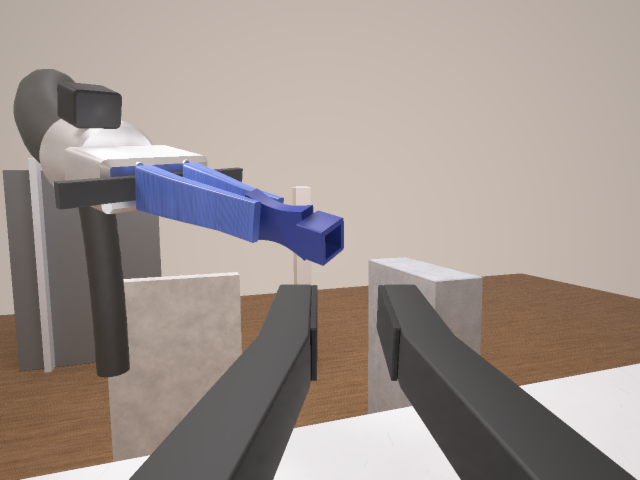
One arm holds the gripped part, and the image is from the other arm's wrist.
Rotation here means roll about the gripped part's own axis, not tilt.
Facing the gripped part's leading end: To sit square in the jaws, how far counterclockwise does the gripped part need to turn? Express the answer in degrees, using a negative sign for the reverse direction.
-15.0
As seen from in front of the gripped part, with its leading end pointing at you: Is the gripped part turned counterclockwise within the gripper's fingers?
Yes
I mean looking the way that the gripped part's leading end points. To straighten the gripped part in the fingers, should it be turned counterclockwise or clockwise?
Counterclockwise
